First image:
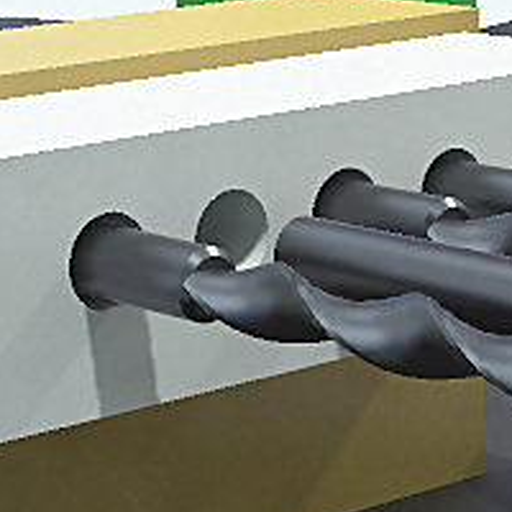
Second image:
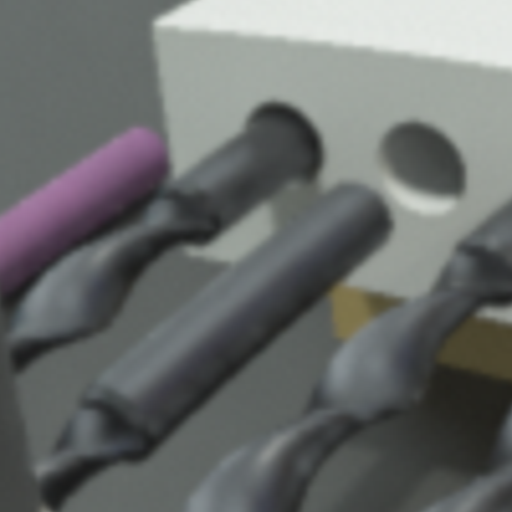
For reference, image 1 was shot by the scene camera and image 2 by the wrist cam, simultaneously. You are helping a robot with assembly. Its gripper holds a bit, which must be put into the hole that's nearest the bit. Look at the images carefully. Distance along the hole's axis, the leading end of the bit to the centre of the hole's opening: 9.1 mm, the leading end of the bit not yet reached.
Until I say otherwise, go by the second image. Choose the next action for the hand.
It's lined up and straight, so slide it straight in.

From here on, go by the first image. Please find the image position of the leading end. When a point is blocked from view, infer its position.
[296, 251]

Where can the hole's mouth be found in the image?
[232, 237]

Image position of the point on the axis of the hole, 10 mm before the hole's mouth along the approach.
[302, 252]

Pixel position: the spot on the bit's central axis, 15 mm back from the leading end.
[410, 276]

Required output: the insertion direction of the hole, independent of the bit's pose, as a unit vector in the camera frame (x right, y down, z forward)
[-0.66, -0.09, 0.74]

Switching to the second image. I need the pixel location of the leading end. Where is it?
[363, 213]

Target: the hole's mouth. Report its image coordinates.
[421, 167]

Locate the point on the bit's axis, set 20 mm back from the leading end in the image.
[217, 334]

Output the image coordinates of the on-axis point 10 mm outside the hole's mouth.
[357, 217]

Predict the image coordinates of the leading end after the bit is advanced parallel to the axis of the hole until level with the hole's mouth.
[421, 167]

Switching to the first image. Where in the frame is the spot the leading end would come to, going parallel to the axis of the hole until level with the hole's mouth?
[232, 237]
